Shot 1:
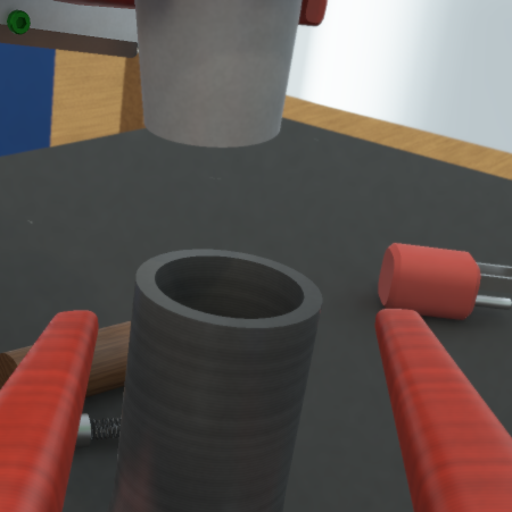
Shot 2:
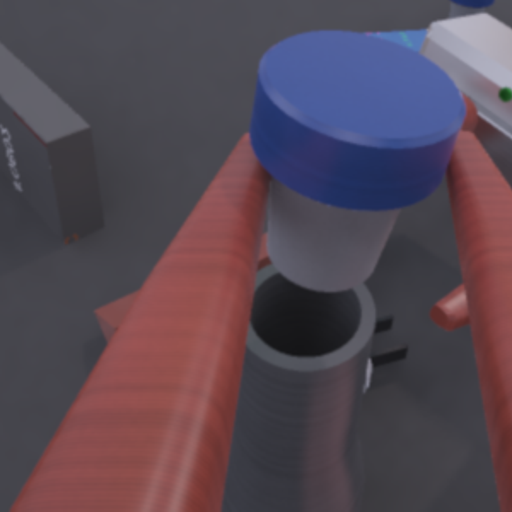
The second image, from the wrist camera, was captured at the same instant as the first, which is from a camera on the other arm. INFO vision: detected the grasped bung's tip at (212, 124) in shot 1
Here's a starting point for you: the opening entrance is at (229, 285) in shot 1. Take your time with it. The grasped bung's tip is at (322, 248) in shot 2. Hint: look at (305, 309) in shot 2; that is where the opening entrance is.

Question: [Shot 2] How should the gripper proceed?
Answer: Tilt the grasped bung's rear end 7 deg left, pivoting on its tip. Shift the grasped bung 2.2 mm left and 6.5 mm away from the camera. Then guide it straight in.
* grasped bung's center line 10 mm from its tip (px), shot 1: (215, 59)
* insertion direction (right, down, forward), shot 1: [-0.14, 0.91, 0.38]
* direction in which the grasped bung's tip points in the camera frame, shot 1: [-0.06, 0.89, 0.46]
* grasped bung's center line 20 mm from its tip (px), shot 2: (343, 164)
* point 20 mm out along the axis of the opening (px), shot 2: (311, 241)
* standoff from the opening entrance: 24.9 mm
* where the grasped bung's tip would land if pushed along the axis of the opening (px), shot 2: (313, 335)
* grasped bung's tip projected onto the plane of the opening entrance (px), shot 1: (193, 272)
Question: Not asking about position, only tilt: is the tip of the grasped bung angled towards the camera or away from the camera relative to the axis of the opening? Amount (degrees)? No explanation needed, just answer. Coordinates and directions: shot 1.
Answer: 5 deg away
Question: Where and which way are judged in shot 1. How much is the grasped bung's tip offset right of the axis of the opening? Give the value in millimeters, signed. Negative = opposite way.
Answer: -6.2
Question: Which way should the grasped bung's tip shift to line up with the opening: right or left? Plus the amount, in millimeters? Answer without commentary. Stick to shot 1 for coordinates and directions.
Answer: 6.2 mm right
